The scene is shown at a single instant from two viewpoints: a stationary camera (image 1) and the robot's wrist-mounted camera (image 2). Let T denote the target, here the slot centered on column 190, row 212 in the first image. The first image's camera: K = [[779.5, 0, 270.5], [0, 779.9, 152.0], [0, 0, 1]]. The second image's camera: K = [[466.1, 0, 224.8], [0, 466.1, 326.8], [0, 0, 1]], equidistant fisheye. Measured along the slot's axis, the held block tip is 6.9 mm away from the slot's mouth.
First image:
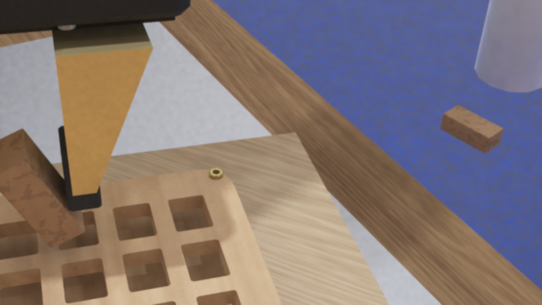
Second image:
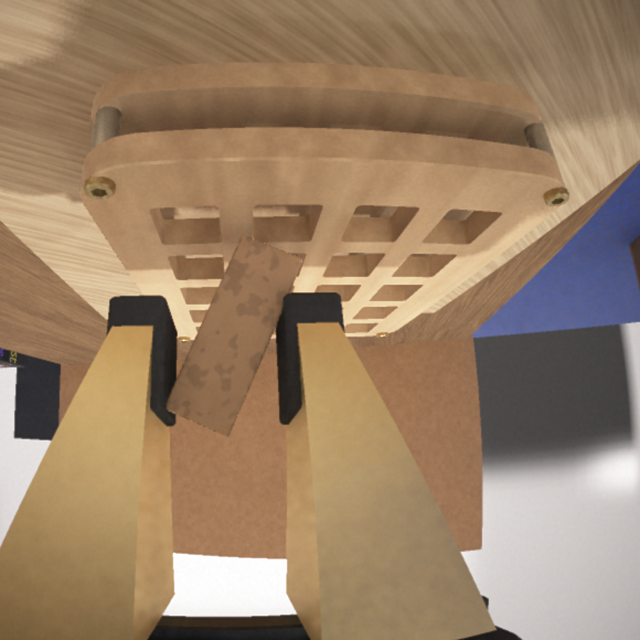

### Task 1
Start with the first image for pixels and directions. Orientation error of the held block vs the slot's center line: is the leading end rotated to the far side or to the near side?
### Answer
far side
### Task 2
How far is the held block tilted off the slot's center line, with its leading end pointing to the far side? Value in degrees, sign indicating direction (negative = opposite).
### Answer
4
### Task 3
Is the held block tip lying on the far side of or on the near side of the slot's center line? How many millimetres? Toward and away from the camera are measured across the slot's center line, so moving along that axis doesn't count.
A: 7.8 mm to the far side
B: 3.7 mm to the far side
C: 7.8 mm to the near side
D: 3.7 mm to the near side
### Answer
C
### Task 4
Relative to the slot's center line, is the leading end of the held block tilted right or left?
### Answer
right
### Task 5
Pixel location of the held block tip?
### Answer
(65, 223)
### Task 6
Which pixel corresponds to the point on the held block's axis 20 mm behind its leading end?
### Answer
(34, 186)
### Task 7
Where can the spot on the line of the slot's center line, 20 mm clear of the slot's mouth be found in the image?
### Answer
(189, 169)
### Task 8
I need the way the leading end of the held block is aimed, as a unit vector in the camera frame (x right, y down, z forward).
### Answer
[0.34, 0.66, 0.67]
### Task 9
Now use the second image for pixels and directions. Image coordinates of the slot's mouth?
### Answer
(460, 228)
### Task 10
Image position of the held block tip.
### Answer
(269, 261)
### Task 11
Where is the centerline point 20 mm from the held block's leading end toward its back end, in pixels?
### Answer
(231, 348)
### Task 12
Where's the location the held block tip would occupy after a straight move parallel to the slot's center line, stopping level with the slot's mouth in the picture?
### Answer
(267, 231)
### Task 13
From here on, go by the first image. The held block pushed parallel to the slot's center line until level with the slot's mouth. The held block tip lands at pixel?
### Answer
(67, 238)
